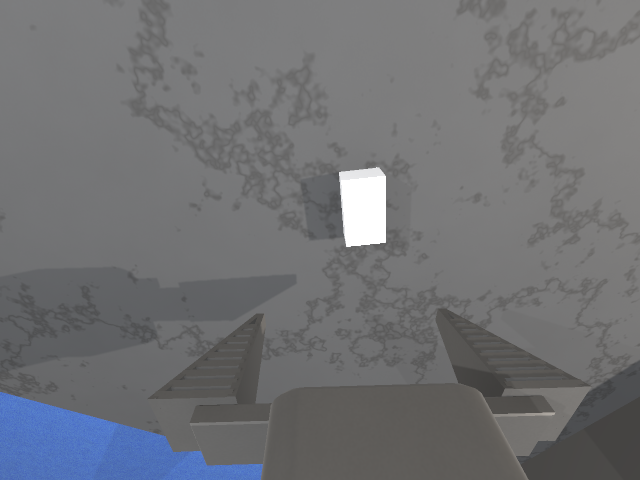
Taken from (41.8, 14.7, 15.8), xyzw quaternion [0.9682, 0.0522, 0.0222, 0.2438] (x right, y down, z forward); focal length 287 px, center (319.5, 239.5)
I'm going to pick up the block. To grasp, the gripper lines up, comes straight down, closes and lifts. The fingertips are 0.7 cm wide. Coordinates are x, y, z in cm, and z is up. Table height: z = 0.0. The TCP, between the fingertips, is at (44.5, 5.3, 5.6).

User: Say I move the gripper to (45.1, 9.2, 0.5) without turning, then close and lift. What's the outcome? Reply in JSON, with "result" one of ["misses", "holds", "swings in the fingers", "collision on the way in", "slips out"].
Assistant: {"result": "holds"}

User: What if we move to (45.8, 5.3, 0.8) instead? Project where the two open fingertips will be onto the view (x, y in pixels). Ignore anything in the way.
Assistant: (297, 264) and (427, 261)

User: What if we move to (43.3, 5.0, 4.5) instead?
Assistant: (243, 305) and (403, 301)

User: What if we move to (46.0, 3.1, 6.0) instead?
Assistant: (294, 358) and (456, 354)

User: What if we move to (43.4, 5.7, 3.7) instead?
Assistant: (249, 285) and (405, 281)
